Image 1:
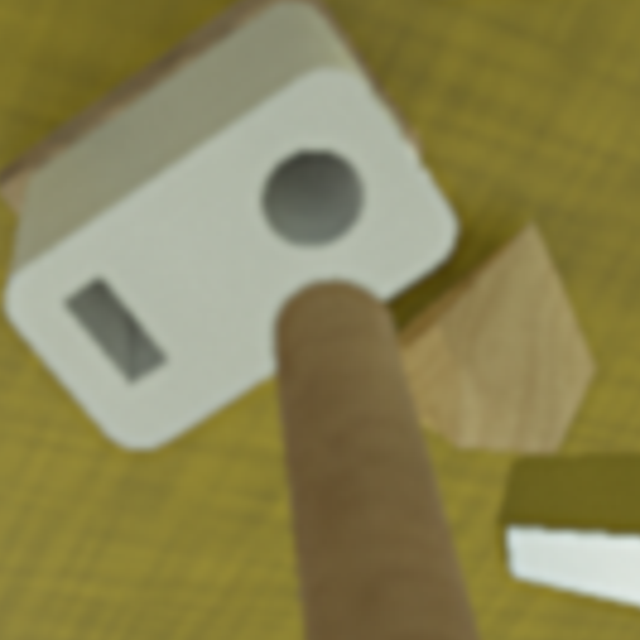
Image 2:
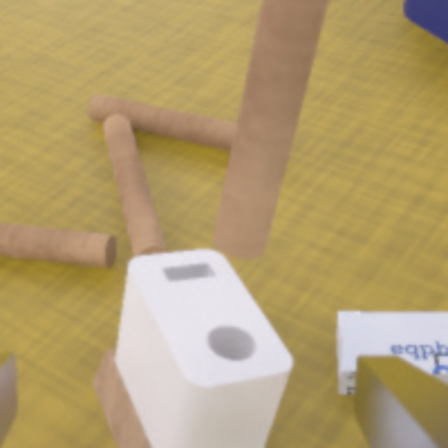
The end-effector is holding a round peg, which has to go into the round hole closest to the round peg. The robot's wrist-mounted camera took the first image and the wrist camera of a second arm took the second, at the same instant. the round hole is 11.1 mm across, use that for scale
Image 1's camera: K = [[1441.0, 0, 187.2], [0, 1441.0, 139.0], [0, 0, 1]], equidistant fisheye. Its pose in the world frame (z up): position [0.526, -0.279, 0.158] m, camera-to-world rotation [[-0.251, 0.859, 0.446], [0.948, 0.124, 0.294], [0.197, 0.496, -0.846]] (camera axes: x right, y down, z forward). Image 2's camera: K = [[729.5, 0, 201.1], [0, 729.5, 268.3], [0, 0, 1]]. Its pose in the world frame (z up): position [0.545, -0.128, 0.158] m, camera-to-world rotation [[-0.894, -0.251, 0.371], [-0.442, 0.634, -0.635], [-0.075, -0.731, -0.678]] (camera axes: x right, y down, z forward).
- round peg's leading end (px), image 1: [331, 333]
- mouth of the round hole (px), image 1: [313, 198]
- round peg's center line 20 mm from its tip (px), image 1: [354, 449]
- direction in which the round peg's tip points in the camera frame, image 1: [0.00, -0.32, 0.95]
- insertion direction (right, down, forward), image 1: [-0.05, -0.30, 0.95]
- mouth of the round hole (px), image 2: [231, 342]
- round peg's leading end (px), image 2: [239, 244]
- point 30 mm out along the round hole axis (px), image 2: [261, 230]
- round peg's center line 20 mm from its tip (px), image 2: [260, 153]
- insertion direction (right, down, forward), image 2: [-0.17, 0.79, 0.59]
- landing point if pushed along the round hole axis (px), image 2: [216, 334]
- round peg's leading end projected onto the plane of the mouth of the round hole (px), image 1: [298, 231]
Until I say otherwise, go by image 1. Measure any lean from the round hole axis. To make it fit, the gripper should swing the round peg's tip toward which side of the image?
Left
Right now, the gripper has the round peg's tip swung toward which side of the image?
Right
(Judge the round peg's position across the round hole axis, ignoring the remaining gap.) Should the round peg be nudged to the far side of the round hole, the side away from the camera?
No
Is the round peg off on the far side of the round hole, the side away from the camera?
Yes
